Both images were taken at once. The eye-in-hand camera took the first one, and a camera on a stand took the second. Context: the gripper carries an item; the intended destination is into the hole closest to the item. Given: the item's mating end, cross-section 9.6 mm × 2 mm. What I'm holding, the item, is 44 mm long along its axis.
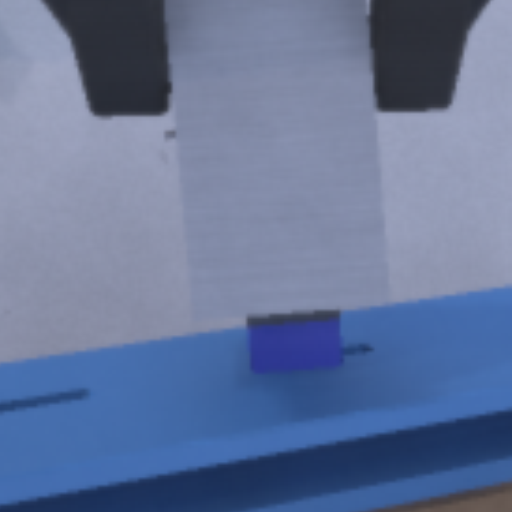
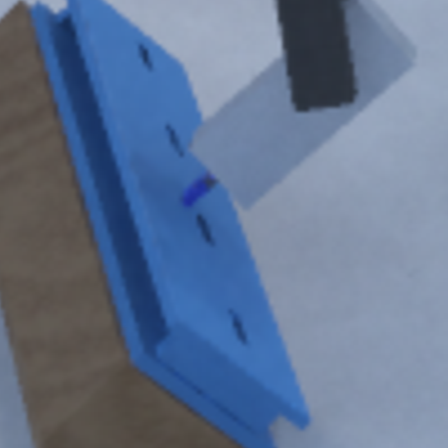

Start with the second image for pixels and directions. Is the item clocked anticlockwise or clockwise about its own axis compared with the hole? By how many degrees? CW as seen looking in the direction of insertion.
23.1° clockwise

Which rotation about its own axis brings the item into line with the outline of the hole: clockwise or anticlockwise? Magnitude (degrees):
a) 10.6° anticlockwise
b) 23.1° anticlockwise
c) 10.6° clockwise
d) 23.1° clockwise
b

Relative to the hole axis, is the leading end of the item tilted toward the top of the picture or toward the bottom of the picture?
Up

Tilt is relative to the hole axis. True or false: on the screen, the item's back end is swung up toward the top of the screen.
False

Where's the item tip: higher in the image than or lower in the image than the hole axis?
Higher

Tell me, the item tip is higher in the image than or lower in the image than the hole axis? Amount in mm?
6 mm higher

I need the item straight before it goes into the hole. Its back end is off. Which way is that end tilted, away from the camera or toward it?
Away from the camera.

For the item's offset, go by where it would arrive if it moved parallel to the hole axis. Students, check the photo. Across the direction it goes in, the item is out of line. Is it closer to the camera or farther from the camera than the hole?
Farther

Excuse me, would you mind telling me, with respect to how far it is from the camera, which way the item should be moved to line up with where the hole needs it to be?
Nearer the camera

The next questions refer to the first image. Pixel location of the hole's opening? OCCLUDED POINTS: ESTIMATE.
x=327, y=354

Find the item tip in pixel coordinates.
x=297, y=367

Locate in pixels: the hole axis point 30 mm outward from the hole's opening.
x=324, y=78

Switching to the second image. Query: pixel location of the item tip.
x=186, y=199

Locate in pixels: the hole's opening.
x=204, y=229

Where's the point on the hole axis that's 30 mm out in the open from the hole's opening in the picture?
x=334, y=106

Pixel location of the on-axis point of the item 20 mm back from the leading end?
x=276, y=120

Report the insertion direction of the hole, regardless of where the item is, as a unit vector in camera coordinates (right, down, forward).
[-0.73, 0.68, 0.11]

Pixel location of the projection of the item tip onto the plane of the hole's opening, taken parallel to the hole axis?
x=184, y=201

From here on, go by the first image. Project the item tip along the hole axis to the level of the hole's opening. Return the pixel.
x=297, y=372
